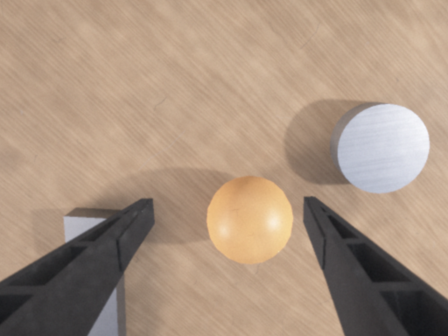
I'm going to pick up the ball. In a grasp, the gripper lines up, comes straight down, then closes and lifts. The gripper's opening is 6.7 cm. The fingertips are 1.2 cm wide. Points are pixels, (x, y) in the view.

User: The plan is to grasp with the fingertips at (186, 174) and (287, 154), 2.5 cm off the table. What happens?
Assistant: The fingers miss it, and close on air.
